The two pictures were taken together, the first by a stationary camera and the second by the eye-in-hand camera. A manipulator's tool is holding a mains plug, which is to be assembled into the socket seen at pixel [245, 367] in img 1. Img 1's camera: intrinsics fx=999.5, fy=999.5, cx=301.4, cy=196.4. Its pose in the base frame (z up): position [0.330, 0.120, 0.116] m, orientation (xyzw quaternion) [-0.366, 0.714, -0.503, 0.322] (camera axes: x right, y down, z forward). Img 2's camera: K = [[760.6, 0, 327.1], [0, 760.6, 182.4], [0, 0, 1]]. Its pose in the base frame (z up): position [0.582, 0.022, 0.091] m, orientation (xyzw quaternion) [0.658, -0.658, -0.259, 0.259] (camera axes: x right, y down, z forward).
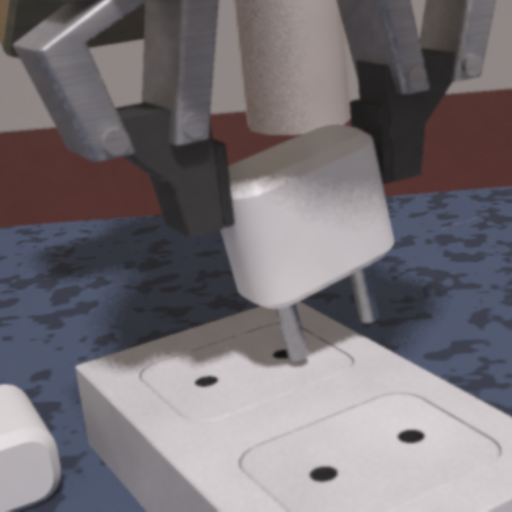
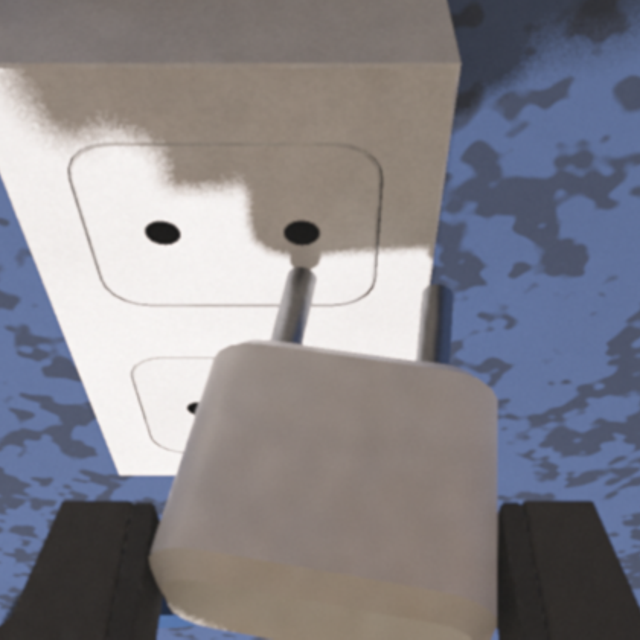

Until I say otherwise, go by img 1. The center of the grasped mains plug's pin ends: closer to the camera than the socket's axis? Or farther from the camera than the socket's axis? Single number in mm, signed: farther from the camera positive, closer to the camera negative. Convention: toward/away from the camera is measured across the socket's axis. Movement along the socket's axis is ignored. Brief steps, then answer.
Img 1: tip at (335, 338), socket at (245, 367)
Img 2: tip at (369, 283), socket at (232, 233)
Let g be the gap along the axis, d the offset away from img 1's camera, and s the offset to the right in img 1
s ≈ 19.9 mm
In img 1 it looks 3.7 mm out along the axis: 0.9 g + 0.44 d - 0.02 s = 3.7
In img 2 it looks 4.7 mm out along the axis: 0.73 g - 0.64 d + 0.22 s = 4.7
Solving: g = 3.1 mm, d = 3.0 mm
Answer: 3.0

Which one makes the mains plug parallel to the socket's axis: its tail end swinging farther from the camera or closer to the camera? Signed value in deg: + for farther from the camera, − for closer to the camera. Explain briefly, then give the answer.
If it were straight, the mains plug would be seen about 65° from end-on
It's seen about 60° from end-on
Its tail end leans 65 - 60 = 5° closer to the camera, so its tip points farther from the camera
Answer: 5

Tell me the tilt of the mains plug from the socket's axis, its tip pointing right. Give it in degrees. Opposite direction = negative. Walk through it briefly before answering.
Tip at (335, 338)
30 mm back along its center line: (304, 214)
If it were straight, that would be at (323, 206)
The difference has a component of 20.4 px left
At about 4.82 px/mm, that's 20.4 / 4.82 = 4.2 mm
Its tail end leans asin(4.2 / 30) = 8° that way, so its tip points right
Answer: 8

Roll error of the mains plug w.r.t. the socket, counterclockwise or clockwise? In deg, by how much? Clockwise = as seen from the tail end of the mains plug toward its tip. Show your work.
Across its tip, its midline runs from (291, 362) to (377, 315)
Matched to the socket, that would run from (291, 362) to (377, 315)
So it's rolled about 0°
Answer: 0 degrees

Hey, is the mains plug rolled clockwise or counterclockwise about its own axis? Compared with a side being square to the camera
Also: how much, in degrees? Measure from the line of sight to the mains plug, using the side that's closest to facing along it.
counterclockwise, 27 degrees
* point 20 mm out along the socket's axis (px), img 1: (235, 280)
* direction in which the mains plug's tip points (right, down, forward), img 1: [0.23, 0.90, 0.37]
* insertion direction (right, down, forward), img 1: [0.09, 0.95, 0.29]
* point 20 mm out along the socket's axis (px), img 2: (216, 357)
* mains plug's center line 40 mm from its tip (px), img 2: (321, 585)
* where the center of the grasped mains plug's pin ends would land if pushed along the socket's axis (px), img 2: (368, 266)
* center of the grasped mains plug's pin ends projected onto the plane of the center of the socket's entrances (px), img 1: (336, 351)
